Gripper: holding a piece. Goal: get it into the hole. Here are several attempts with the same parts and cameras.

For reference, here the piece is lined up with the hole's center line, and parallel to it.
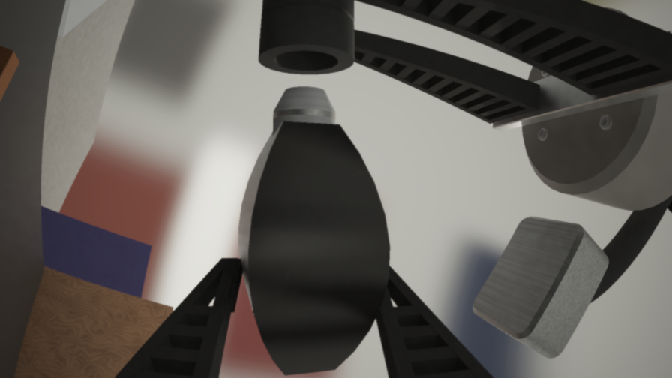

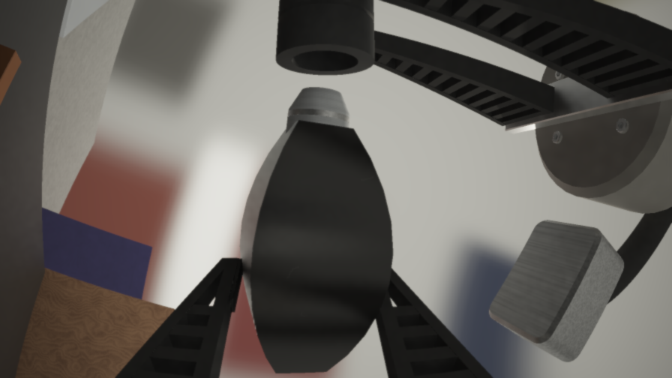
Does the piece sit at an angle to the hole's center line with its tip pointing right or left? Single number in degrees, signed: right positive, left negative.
+5.2
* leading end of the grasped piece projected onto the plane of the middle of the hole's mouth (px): (322,65)
